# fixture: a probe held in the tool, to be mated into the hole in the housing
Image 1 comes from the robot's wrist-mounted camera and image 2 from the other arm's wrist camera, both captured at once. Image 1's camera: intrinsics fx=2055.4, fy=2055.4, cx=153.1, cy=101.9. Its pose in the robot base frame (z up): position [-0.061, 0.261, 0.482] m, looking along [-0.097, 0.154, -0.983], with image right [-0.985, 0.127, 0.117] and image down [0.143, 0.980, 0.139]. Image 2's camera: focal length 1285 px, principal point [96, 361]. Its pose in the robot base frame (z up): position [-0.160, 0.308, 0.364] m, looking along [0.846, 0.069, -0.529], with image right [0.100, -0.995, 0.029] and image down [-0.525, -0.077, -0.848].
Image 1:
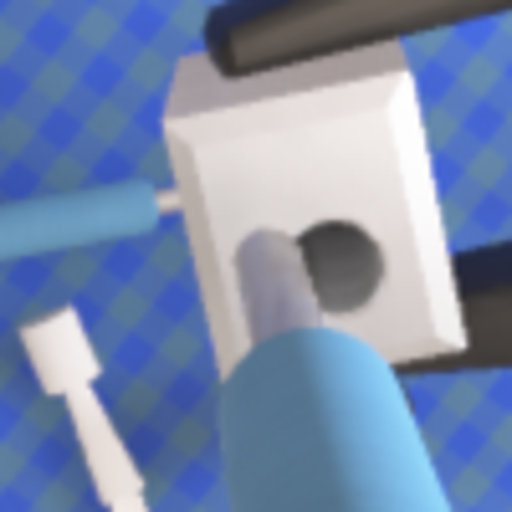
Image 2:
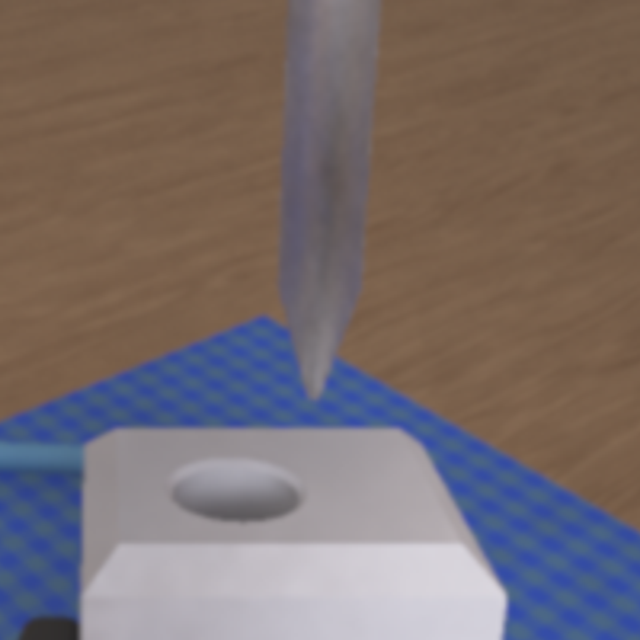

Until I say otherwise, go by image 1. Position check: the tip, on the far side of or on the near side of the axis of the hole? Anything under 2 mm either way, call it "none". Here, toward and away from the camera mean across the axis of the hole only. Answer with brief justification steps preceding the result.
Image 1: tip at [259, 232], hole at [334, 269]
Image 2: tip at [313, 396], hole at [235, 488]
Let g be the gap along the axis, d the offset away from image 1's camera, and s the offset to the right in image 1
s ≈ -6.2 mm
In image 1 it looks -3.5 mm out along the axis: 0.29 g + 0.96 d + 0.06 s = -3.5
In image 2 it looks 6.6 mm out along the axis: 0.89 g + 0.03 d - 0.45 s = 6.6
Solving: g = 4.4 mm, d = -4.6 mm
Answer: Near side
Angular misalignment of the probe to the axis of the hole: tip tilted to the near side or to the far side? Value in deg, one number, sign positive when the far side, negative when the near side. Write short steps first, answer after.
If it were straight, the probe would be seen about 16° from end-on
It's seen about 17° from end-on
Its back end leans 17 - 16 = 1° to the far side, so its tip points to the near side
Answer: -1
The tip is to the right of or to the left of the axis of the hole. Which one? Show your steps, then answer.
Tip at [259, 232], hole at [334, 269]
Gap along the axis ≈ 4.4 mm
Pushed straight in, it lands at [260, 218]
Its miss has a component of 72.8 px left
Scale that way ≈ 11.74 px/mm
Offset = 72.8 / 11.74 = 6.2 mm
Answer: Left
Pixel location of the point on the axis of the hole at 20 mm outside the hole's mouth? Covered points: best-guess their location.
[341, 345]
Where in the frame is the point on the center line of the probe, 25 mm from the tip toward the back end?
[286, 330]
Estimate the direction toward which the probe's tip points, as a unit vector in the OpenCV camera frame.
[-0.03, -0.22, 0.98]
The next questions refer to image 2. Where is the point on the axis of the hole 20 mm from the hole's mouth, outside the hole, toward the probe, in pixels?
[248, 190]
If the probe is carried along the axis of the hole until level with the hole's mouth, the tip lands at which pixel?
[309, 454]
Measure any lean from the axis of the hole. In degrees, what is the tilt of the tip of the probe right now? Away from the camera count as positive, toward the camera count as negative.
+5°
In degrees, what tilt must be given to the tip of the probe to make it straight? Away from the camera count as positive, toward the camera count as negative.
-5°
